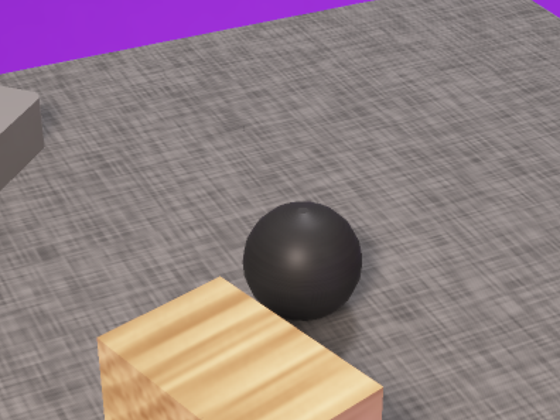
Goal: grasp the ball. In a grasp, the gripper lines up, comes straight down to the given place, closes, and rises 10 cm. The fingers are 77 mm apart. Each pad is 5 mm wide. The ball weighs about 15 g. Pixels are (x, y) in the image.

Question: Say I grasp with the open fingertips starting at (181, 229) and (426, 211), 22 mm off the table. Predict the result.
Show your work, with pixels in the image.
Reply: Way in: clear.
The fingers overlap it by 8 mm from their tips.
They meet a corner or a slope.
That's too steep for friction to hold.
Answer: It slips out as the fingers close.
